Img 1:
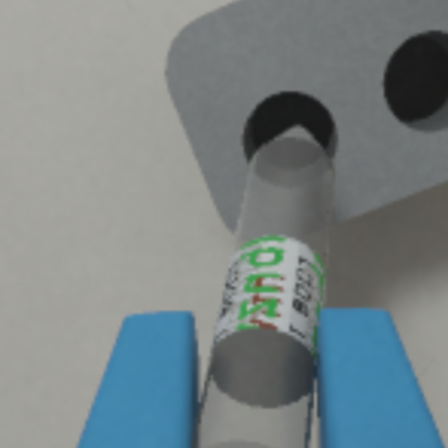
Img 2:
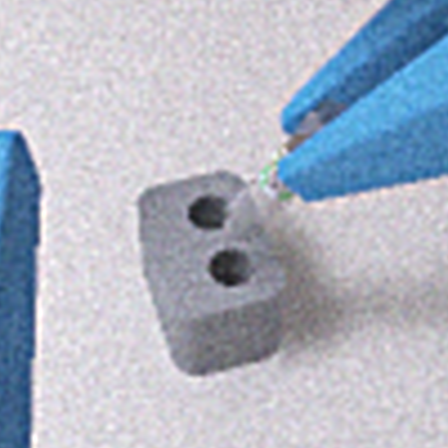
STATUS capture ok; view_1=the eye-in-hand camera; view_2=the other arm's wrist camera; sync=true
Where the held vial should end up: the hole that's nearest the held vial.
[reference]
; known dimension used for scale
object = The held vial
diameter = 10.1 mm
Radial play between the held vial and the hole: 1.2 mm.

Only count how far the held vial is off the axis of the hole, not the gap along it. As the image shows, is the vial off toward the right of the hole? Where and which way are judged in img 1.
Yes
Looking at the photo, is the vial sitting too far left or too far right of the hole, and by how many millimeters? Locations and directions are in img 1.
Too far right, 1.0 mm
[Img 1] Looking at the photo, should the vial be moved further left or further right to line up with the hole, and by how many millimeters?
Further left, 1.0 mm
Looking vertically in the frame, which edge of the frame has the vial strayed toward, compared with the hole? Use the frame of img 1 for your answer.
The top edge
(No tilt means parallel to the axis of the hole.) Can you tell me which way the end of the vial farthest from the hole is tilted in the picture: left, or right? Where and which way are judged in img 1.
Left
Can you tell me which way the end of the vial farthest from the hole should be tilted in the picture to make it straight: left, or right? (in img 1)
Right
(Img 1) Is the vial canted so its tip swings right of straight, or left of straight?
Right
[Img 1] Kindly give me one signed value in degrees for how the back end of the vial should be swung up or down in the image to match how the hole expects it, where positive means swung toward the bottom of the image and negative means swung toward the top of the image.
-26.2°
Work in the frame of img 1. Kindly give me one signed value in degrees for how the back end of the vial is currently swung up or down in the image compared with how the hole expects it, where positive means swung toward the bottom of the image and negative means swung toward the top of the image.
+26.2°
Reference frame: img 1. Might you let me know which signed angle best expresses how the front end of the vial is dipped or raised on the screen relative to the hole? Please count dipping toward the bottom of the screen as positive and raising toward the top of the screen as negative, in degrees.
-26.2°
